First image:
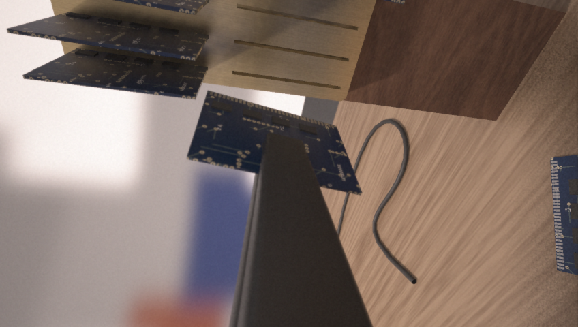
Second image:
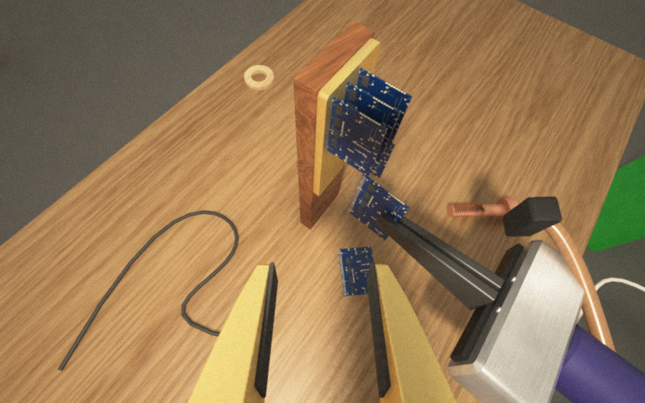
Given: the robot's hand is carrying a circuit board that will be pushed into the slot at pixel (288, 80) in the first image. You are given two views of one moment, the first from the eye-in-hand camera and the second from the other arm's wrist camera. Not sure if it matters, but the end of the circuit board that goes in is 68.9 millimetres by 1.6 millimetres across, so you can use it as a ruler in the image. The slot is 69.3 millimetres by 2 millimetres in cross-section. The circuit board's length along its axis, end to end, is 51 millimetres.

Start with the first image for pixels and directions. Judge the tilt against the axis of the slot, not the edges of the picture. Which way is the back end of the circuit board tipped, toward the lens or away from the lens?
Away from the lens
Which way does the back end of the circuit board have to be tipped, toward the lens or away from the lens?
Toward the lens
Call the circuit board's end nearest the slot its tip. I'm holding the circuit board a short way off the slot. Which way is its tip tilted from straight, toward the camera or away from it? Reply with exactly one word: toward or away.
toward
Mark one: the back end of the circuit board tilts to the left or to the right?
left
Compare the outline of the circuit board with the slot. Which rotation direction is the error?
Clockwise
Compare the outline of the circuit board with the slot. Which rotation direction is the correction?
Counterclockwise
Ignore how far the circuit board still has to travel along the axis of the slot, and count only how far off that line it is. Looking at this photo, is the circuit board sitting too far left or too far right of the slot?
It's sitting too far left.
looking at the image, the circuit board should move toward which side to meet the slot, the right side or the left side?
the right side
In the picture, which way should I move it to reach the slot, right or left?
right
